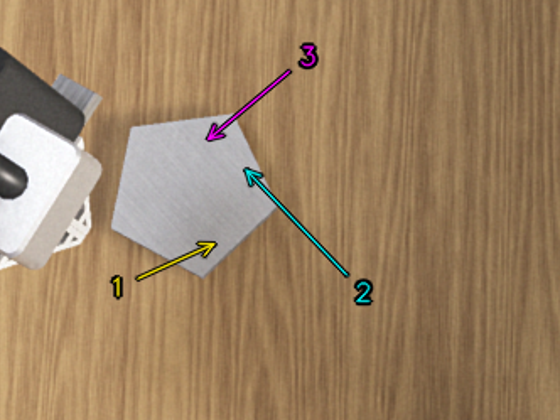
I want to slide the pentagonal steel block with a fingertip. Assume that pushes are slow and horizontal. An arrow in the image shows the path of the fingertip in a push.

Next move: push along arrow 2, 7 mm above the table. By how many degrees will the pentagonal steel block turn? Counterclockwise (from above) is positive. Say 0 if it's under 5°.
26
